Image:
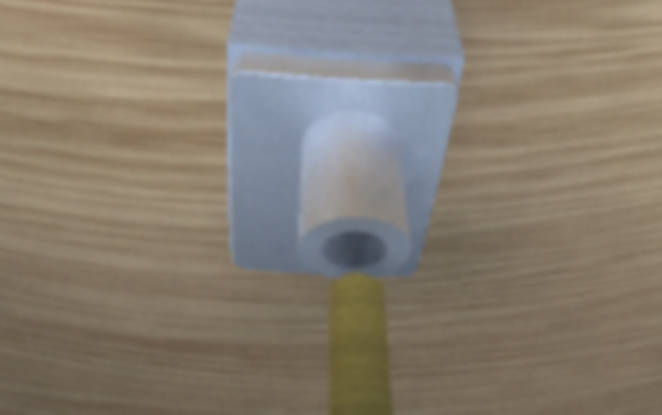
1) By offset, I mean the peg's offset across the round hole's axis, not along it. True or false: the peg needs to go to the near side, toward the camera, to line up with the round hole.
False
